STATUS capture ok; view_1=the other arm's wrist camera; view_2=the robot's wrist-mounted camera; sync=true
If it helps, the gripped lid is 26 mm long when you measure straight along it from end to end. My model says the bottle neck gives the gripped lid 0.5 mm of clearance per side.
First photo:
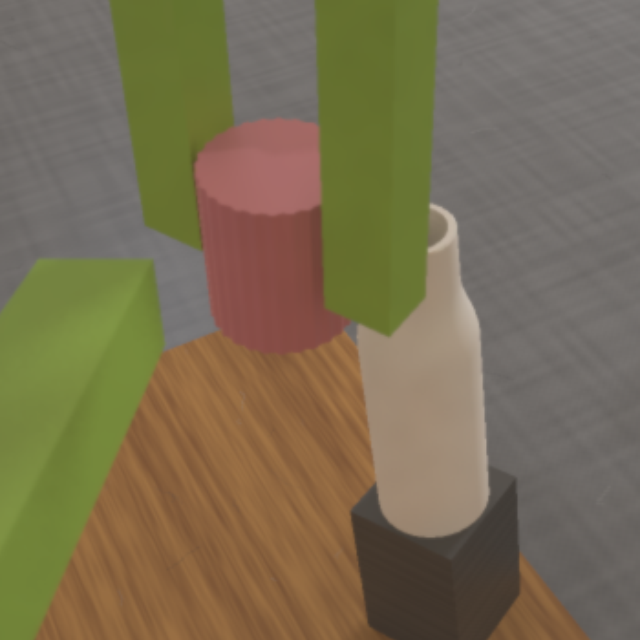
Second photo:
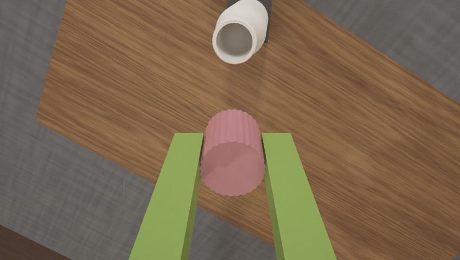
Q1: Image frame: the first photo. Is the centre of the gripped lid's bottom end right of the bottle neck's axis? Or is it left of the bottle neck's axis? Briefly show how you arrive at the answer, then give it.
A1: Leading end at x=284, y=302, bottle neck at x=408, y=228
Gap along the axis ≈ 9.3 mm
Pushed straight on, it lands at x=292, y=348
Its miss has a component of 129.8 px left
Scale that way ≈ 6.05 px/mm
Offset = 129.8 / 6.05 = 21.5 mm
Answer: Left
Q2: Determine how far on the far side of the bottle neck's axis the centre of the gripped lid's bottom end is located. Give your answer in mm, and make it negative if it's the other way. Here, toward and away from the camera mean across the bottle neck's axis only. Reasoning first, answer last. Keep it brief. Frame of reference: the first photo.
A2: The first photo: leading end at x=284, y=302, bottle neck at x=408, y=228
The second photo: leading end at x=232, y=133, bottle neck at x=234, y=42
Let g be the gap along the axis, d the offset away from the first photo's camera, and s the offset to the right in the first photo
s ≈ -21.5 mm
In the first photo it looks -9.4 mm out along the axis: 0.81 g + 0.59 d + 0.04 s = -9.4
In the second photo it looks 19.1 mm across the axis (right is positive): -0.95 d + 0.32 s = 19.1
Solving: g = 9.4 mm, d = -27.3 mm
Answer: -27.3
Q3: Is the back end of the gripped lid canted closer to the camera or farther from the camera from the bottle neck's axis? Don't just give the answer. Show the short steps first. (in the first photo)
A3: Leading end at x=284, y=302
20 mm back along its center line: x=278, y=199
If it were straight, that would be at x=264, y=193
The difference has a component of 6.5 px closer to the camera
At about 3.95 px/mm, that's 6.5 / 3.95 = 1.6 mm
Its back end leans asin(1.6 / 20) = 5° that way, so its leading end points farther from the camera
Answer: Closer
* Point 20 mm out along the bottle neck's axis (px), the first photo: x=398, y=131
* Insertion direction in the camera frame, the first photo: [0.04, 0.79, 0.61]
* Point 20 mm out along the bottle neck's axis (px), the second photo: x=226, y=53
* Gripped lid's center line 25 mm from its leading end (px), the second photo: x=232, y=168
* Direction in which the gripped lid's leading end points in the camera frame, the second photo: [0.00, -0.46, 0.89]
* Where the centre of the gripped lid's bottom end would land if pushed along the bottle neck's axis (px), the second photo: x=235, y=124
